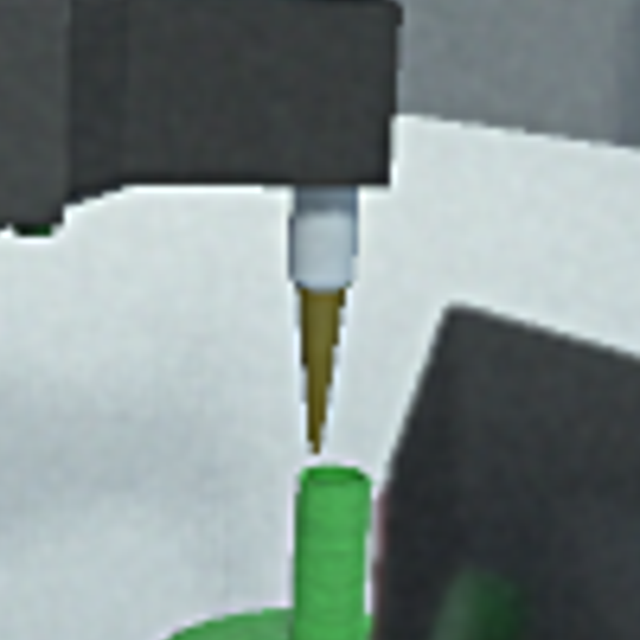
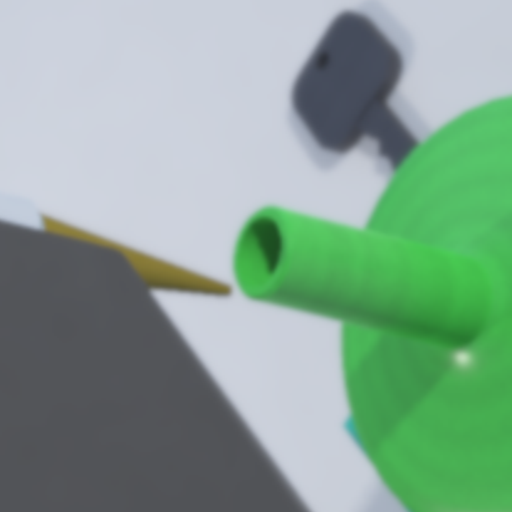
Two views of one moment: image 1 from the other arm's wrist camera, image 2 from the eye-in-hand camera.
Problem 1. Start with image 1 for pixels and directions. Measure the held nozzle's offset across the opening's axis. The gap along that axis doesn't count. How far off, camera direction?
3.8 mm too far from the camera.
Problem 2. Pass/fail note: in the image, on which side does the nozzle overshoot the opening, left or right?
Left
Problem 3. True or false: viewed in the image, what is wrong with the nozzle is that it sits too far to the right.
False
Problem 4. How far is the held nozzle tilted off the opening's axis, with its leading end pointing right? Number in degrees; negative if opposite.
1
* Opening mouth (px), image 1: [335, 476]
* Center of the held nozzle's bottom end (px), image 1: [315, 453]
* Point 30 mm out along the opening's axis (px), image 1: [348, 244]
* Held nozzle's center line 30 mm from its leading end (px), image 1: [323, 223]
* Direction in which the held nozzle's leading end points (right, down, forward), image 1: [-0.06, 0.91, 0.40]
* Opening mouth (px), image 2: [259, 251]
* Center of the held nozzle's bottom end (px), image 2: [228, 291]
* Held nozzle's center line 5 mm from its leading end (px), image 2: [185, 280]
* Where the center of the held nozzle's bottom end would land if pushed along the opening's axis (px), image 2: [242, 294]
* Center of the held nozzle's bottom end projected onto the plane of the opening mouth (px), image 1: [314, 465]
